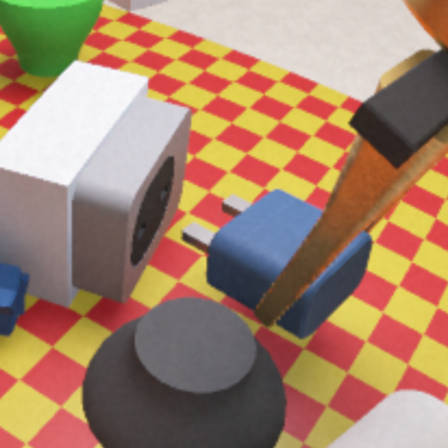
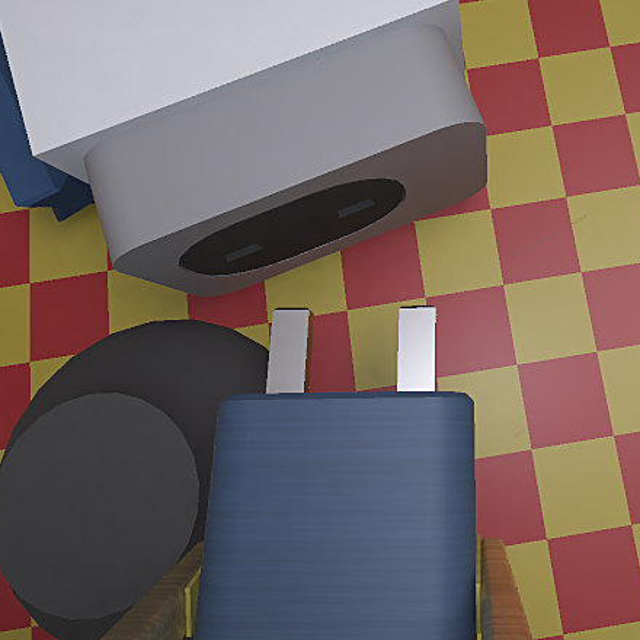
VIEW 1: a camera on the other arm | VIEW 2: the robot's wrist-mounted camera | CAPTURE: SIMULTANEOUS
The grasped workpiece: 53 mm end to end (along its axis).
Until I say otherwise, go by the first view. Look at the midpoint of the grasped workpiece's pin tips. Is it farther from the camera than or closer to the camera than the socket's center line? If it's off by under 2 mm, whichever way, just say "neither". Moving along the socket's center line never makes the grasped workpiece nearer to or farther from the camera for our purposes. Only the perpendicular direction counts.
farther
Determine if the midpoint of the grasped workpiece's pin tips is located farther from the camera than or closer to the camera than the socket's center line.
farther
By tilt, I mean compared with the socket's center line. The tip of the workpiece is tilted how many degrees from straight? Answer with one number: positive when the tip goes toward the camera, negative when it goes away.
-20°
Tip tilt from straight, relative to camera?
20° away from the camera.
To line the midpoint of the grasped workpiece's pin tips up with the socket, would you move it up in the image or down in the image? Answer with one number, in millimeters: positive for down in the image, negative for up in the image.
4
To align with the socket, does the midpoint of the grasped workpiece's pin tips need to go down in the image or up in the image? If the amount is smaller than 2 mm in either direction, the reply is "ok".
down
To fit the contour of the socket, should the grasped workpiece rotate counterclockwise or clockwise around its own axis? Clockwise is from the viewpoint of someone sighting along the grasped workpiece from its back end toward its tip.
counterclockwise
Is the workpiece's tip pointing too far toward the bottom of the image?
No
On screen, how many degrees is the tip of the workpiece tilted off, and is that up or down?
9°, up
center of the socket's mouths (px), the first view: [153, 210]
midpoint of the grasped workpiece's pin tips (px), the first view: [206, 215]
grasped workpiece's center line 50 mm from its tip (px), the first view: [331, 283]
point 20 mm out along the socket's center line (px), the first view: [209, 227]
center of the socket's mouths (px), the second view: [298, 230]
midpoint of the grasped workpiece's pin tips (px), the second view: [356, 308]
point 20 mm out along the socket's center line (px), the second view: [334, 333]
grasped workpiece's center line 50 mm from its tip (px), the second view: [341, 632]
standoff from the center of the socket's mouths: 17 mm
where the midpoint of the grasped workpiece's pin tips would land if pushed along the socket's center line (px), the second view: [324, 219]
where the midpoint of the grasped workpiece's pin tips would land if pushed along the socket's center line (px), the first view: [158, 201]
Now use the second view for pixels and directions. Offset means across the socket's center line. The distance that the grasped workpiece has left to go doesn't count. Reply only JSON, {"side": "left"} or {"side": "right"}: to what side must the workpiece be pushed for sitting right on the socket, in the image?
{"side": "left"}
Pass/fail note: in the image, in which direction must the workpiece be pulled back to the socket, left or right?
Left
